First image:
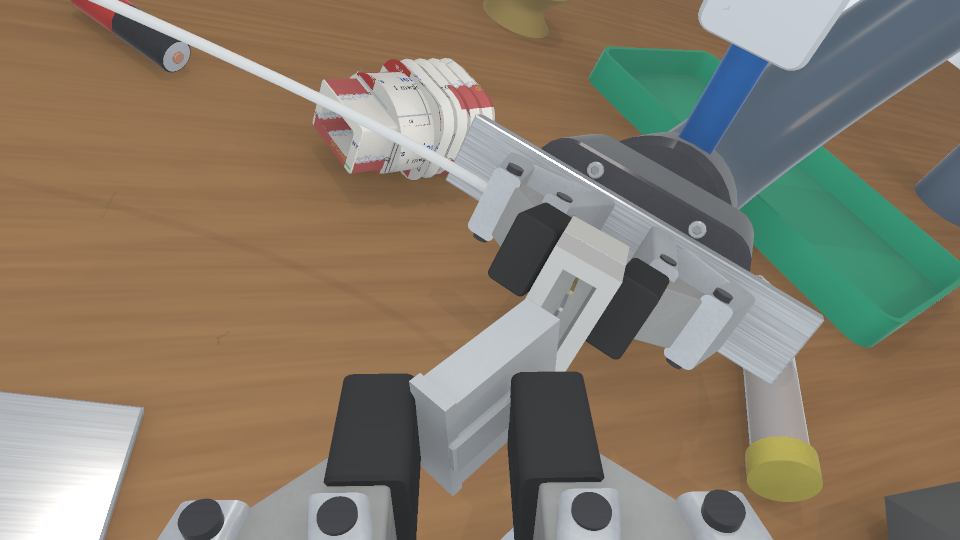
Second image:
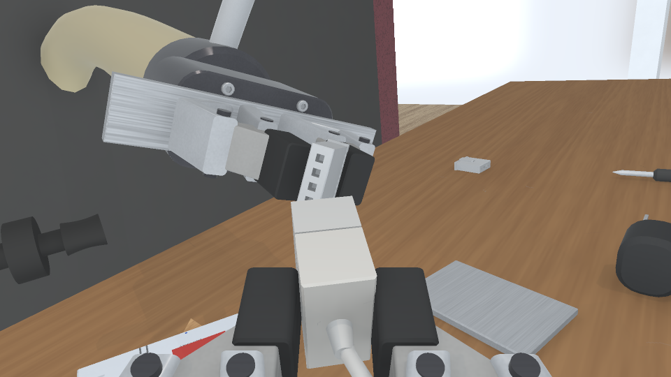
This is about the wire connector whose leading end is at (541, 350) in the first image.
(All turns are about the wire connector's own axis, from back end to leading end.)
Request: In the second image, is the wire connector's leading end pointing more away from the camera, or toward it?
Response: toward

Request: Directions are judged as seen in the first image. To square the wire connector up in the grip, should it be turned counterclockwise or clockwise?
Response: clockwise

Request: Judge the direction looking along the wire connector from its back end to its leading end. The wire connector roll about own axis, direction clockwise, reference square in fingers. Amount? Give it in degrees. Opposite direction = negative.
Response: -2

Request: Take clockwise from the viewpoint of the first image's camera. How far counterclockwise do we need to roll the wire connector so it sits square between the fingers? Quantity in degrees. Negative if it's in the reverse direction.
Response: -2

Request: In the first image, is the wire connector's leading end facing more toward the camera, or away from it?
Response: away
